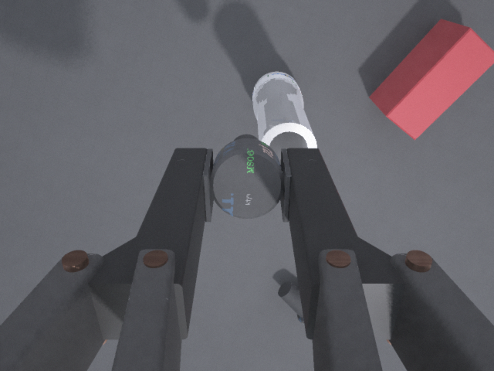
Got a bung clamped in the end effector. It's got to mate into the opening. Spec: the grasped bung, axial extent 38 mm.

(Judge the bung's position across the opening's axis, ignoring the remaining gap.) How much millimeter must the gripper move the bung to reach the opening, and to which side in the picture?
15.4 mm to the right
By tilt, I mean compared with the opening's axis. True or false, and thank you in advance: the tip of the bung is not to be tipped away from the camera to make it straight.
True
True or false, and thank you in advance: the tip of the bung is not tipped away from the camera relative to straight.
False
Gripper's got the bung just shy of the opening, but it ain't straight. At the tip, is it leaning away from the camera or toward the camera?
Away
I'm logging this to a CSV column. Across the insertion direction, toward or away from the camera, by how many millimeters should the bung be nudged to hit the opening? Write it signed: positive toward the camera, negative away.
-5.0
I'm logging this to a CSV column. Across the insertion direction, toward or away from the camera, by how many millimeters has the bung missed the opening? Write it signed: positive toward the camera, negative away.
5.0
